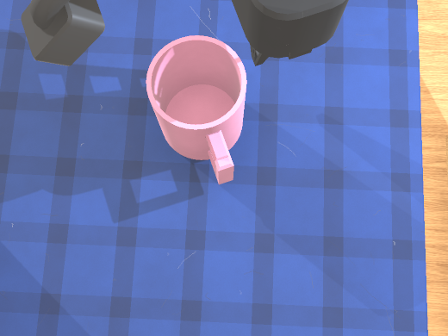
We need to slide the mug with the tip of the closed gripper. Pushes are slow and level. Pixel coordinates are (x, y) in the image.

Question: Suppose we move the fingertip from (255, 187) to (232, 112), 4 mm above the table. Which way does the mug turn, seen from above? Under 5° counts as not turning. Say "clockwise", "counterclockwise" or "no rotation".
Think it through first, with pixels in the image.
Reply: In the image, it goes mostly up.
The center of mass is at (202, 112). Projected to the push's height, it's at (204, 125).
The push's line passes right of the center of mass.
Pushing up, right of the center of mass, turns it counterclockwise.
Answer: counterclockwise
